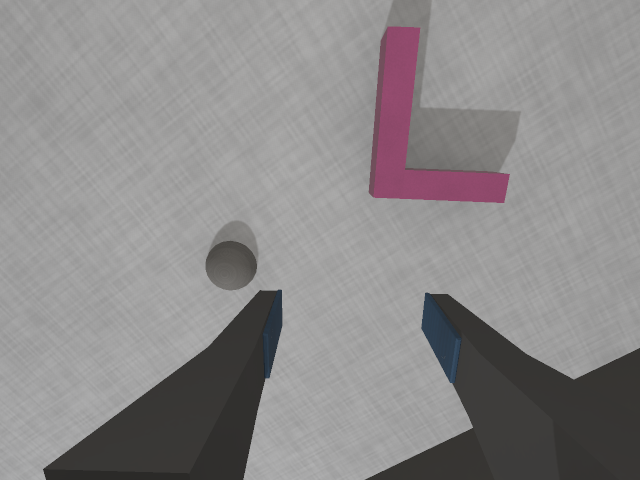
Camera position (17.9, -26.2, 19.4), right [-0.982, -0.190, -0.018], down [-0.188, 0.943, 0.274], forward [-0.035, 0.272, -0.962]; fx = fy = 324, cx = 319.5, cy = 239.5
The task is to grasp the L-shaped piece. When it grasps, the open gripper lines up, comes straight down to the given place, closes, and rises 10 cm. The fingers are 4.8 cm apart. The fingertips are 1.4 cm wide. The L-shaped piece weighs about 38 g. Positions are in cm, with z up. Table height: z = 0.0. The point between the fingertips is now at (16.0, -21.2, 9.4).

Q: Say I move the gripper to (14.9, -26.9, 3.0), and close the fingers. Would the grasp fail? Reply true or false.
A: true

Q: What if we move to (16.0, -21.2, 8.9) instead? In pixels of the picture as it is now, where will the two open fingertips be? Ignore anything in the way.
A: (283, 302) and (419, 304)

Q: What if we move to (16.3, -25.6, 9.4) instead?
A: (294, 177) and (452, 180)

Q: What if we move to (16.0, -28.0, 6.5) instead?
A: (321, 109) and (451, 111)

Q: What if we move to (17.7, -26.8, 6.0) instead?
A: (272, 133) and (395, 135)
